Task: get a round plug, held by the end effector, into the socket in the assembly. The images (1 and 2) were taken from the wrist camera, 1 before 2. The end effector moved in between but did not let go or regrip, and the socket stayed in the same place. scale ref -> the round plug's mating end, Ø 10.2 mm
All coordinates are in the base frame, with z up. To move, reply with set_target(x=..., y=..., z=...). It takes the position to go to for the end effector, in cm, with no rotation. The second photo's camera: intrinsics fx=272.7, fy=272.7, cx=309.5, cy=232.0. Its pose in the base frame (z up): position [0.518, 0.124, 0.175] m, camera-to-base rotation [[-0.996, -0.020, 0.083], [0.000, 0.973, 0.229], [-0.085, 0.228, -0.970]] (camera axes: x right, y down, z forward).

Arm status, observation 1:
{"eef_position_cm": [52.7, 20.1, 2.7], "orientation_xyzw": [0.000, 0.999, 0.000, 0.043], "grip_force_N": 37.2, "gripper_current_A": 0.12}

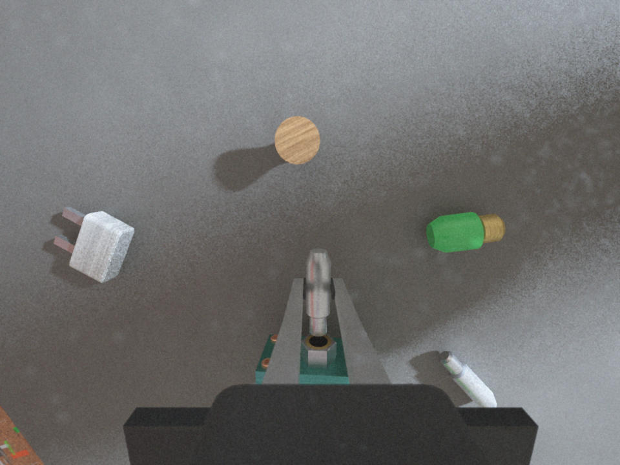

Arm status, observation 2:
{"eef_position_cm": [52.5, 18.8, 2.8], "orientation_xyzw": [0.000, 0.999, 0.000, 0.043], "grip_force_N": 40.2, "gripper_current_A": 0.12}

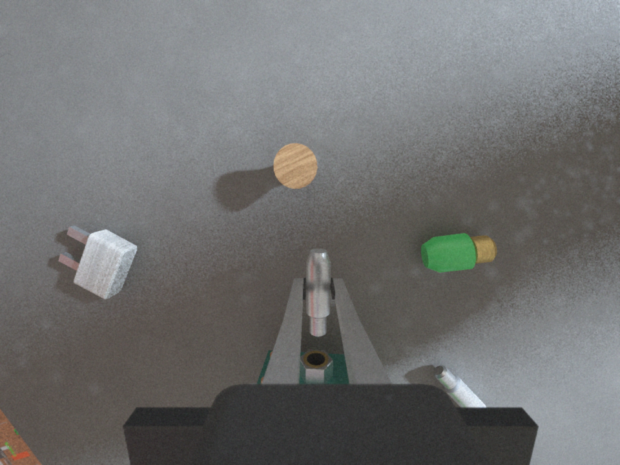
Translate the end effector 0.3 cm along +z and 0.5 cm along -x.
set_target(x=52.0, y=18.8, z=3.1)

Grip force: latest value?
40.2 N

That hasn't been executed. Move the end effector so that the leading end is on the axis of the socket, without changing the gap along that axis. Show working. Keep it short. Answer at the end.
Now at [52.5, 18.8, 2.8]
Move by [0.1, 0.0, 0.4]
x: 52.5 + 0.1 = 52.6
y: 18.8 + 0.0 = 18.8
z: 2.8 + 0.4 = 3.2
Answer: set_target(x=52.6, y=18.8, z=3.2)

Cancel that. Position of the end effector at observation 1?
[52.7, 20.1, 2.7]
